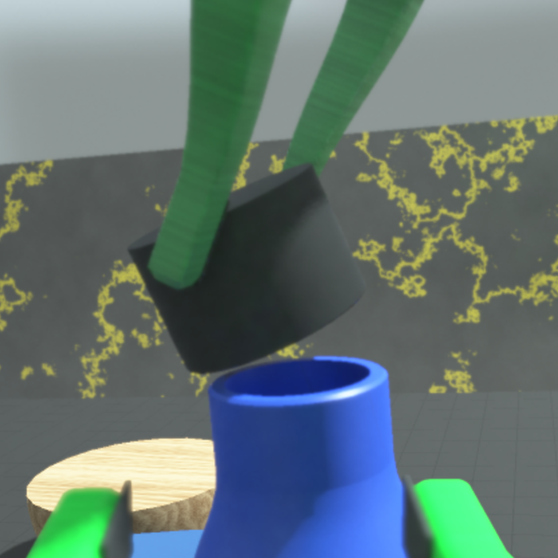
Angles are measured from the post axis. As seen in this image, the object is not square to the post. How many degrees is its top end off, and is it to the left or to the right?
20 degrees, to the left

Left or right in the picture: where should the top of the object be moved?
Right

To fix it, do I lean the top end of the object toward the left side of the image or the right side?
Right side

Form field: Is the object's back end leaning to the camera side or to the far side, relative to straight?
The back end leans 4° to the camera side.

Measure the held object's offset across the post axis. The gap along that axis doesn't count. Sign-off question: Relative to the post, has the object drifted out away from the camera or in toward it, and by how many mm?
Out away from the camera, 10.3 mm

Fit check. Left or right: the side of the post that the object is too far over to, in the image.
Left

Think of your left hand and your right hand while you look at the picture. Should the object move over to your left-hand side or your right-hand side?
It should move over to the right-hand side.

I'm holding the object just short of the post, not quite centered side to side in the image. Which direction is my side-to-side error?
Leftward.
